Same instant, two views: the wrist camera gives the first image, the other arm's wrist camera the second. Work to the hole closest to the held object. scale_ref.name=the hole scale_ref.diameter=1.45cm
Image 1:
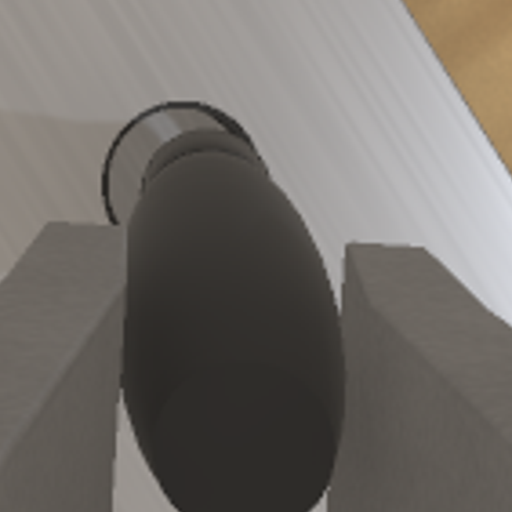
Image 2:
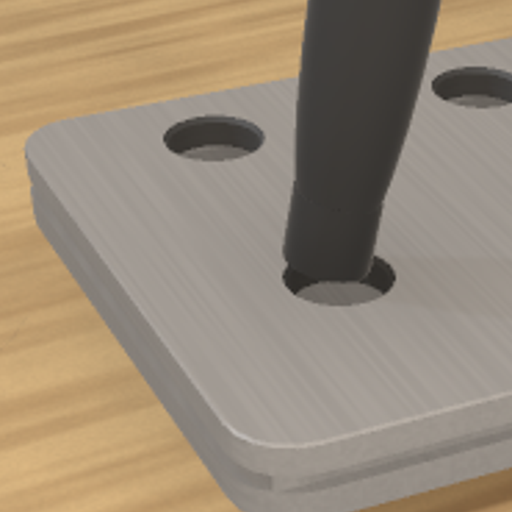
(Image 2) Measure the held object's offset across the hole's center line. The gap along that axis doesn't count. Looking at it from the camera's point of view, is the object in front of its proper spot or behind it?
behind
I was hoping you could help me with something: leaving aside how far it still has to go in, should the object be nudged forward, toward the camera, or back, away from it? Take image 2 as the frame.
forward
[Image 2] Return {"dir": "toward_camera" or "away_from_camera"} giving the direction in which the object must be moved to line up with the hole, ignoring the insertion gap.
{"dir": "toward_camera"}
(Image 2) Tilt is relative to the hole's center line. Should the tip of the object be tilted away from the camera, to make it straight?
Yes
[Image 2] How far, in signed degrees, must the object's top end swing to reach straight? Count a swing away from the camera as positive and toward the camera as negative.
-5°
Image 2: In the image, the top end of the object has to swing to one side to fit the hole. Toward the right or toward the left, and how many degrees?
Toward the left, 11°
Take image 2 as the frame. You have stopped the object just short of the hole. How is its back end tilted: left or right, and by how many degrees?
Right, 11°
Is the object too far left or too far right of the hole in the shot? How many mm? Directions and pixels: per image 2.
Left, 1.8 mm
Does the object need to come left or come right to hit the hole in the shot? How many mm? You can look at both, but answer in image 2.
Right, 1.8 mm
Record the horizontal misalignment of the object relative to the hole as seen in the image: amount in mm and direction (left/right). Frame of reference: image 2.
1.8 mm left
